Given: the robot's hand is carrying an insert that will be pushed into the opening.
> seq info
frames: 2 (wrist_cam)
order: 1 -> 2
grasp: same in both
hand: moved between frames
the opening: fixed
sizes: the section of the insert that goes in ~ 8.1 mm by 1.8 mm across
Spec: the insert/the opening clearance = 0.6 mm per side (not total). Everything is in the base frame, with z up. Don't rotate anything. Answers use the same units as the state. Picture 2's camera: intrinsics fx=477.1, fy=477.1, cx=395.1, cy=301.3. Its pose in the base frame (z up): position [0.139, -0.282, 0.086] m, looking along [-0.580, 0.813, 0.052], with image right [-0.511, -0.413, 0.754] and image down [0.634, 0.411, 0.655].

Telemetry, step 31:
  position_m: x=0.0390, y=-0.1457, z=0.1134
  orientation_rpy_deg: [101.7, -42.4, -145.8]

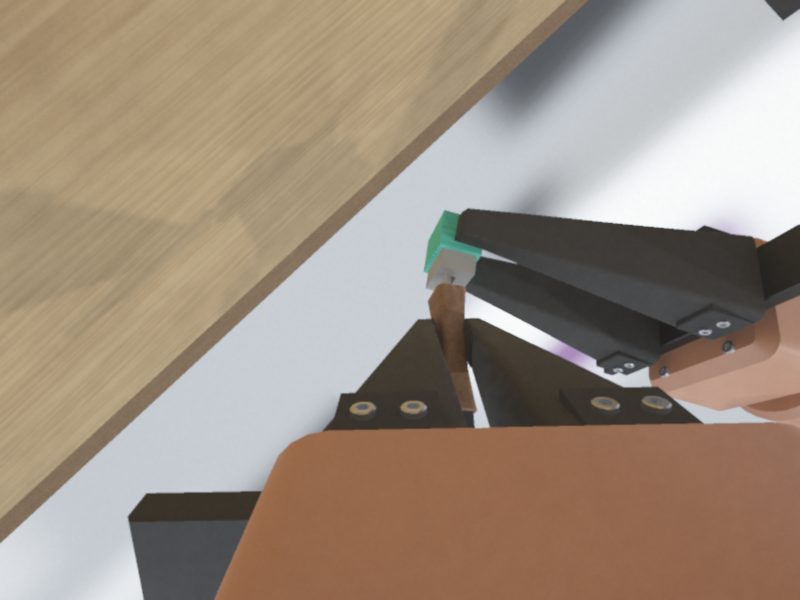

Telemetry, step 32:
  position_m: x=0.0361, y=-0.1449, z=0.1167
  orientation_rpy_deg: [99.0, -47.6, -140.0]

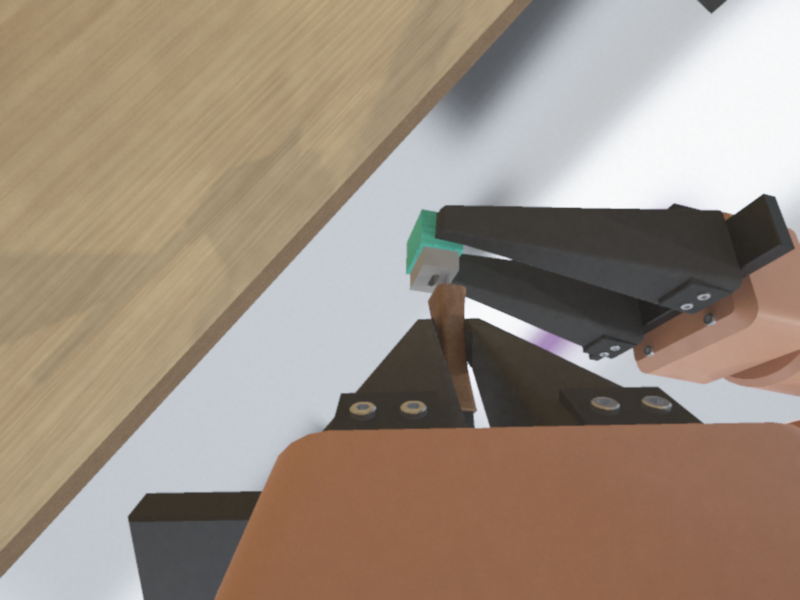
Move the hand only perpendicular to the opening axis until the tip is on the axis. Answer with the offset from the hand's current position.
x=0.0018, y=0.0031, z=-0.0029

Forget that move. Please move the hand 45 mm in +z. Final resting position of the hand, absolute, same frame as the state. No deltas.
x=0.0361, y=-0.1449, z=0.1617
